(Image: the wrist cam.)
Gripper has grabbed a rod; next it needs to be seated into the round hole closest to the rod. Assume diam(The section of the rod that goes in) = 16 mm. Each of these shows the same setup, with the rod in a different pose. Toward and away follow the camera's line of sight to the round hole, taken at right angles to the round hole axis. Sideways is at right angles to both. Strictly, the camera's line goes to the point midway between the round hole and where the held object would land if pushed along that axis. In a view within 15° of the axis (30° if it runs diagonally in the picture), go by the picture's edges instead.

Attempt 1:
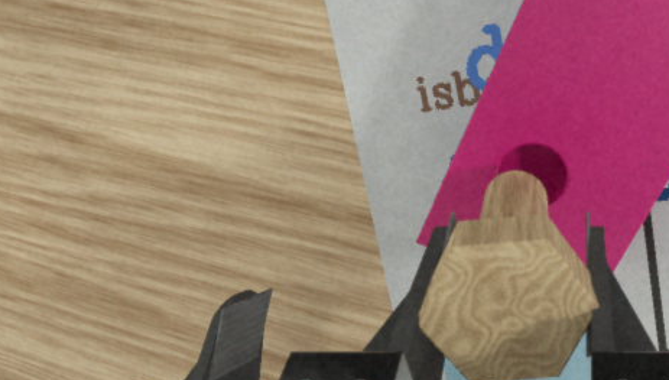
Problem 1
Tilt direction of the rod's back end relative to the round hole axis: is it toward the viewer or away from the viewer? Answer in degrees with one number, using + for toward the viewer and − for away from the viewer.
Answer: 2

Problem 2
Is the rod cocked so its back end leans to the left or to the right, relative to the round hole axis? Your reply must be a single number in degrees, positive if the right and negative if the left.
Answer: 2

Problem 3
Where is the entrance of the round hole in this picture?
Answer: (532, 178)

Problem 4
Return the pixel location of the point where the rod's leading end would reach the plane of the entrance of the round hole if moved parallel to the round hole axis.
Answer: (518, 187)

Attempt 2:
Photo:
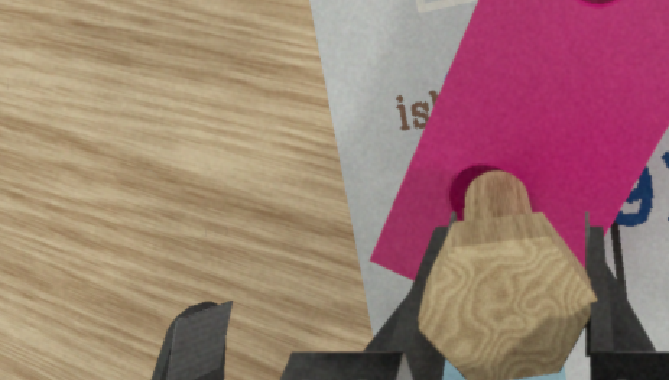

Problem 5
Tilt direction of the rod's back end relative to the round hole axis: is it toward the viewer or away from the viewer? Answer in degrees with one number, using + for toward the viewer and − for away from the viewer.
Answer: 6

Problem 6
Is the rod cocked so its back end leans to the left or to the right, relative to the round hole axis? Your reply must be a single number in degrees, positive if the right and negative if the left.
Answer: 11

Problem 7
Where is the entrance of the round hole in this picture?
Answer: (483, 199)

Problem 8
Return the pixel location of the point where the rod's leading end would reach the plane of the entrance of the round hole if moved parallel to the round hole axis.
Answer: (499, 194)

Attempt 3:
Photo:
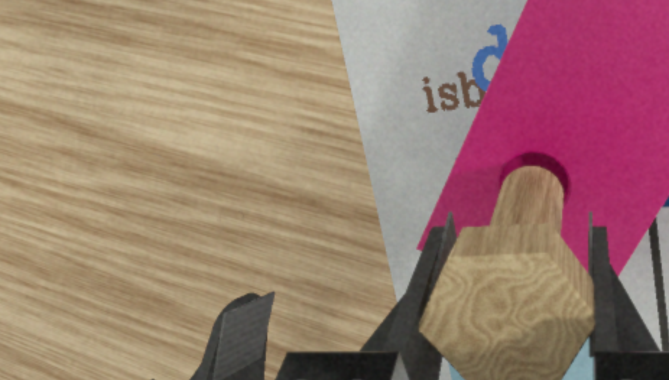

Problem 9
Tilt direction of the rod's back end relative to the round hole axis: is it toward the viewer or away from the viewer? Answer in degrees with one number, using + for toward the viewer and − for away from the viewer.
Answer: 0

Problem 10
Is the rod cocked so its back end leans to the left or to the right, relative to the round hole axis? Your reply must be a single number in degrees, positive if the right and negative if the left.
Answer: 0

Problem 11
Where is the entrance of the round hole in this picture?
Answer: (533, 186)

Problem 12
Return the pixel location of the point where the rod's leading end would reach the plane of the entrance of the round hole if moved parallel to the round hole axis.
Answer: (533, 186)

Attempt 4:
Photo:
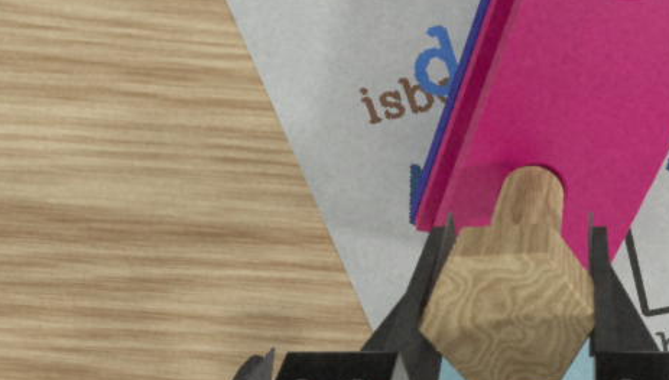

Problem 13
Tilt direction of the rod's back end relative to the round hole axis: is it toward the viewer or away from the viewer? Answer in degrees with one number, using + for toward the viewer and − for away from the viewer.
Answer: 12

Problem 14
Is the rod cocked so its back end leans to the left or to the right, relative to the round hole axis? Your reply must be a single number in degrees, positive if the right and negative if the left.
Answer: -13

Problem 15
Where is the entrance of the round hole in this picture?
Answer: (532, 195)

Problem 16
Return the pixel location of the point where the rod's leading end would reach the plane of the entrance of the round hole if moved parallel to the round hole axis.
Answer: (525, 179)

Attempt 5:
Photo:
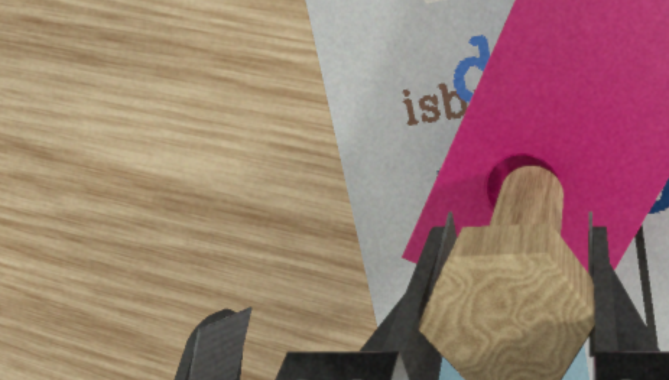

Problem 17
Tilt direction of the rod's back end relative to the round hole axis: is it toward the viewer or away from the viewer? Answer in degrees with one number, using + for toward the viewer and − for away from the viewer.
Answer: -3

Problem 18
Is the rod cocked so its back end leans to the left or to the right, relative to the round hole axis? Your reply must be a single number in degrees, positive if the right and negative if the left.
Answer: -3

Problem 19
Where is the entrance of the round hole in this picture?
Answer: (522, 190)

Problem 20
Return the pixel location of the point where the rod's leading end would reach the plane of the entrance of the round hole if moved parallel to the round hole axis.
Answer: (532, 189)

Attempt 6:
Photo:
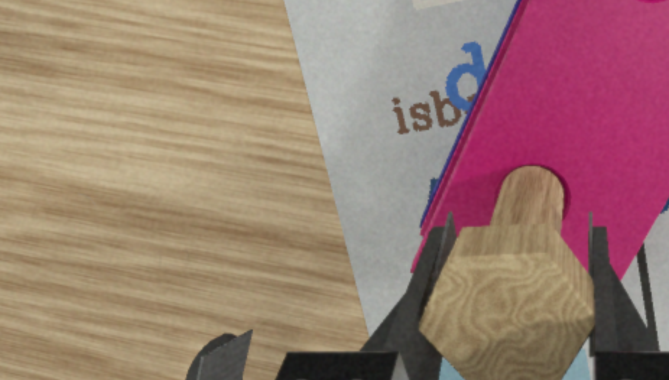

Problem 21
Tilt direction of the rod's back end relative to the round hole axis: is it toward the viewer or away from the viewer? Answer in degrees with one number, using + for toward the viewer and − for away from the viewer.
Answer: -1

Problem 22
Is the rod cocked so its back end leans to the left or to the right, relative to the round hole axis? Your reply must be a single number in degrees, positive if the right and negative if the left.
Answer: -8

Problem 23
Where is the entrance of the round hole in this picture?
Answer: (533, 200)

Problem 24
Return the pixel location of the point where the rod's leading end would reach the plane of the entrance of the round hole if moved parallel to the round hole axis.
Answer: (531, 191)

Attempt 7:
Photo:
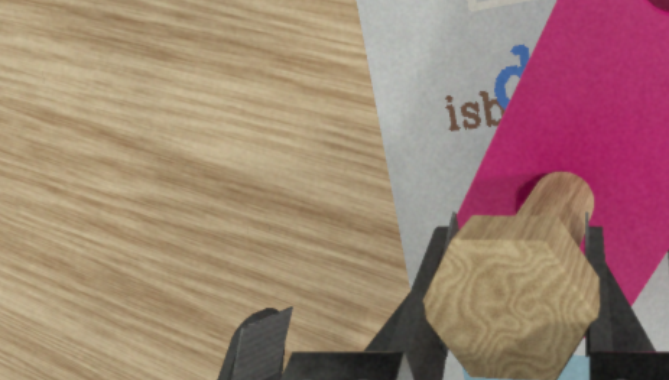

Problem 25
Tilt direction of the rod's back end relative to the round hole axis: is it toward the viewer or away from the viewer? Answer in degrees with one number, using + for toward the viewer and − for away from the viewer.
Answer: 1

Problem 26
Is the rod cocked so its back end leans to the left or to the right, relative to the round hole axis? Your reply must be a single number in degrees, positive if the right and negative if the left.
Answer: -6

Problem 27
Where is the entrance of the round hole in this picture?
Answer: (549, 209)

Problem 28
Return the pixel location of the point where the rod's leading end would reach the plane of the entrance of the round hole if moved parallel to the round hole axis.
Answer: (564, 198)

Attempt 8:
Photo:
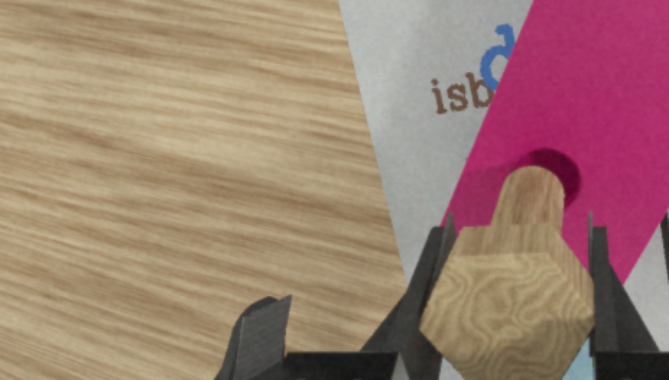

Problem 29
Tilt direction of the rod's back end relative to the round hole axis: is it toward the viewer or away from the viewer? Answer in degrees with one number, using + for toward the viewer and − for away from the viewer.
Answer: 0

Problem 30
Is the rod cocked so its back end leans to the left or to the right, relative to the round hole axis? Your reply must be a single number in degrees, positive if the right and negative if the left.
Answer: 0

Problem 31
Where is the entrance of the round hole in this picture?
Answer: (545, 183)

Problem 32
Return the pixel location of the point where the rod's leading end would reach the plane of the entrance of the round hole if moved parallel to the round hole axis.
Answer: (534, 185)
